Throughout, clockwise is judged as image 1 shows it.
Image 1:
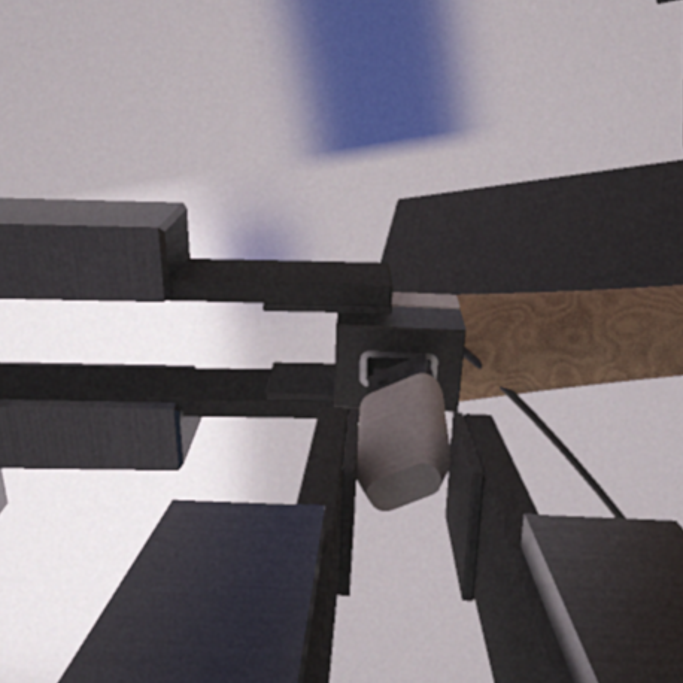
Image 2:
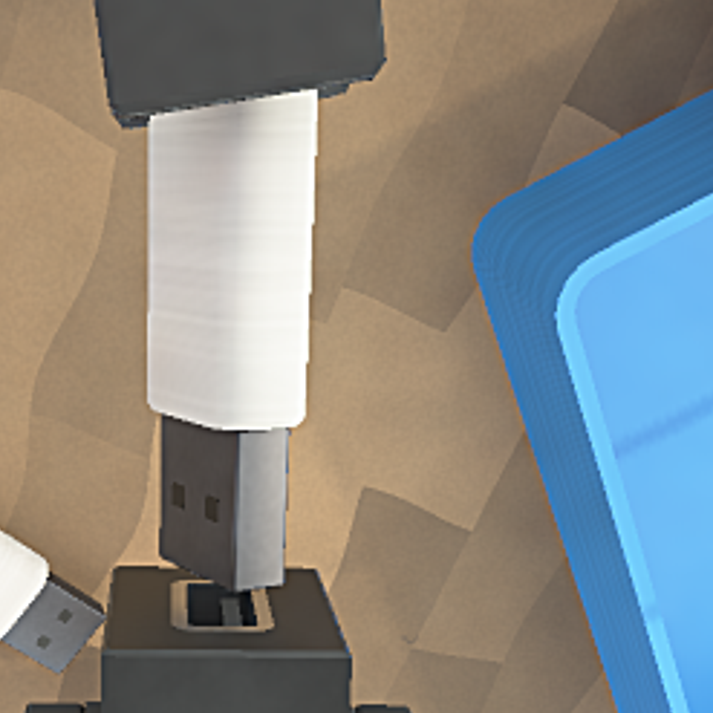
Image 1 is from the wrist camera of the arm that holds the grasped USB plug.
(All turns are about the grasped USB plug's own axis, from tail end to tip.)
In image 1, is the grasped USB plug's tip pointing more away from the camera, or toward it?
Away

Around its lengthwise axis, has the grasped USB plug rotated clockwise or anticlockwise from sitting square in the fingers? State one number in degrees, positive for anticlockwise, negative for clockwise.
28
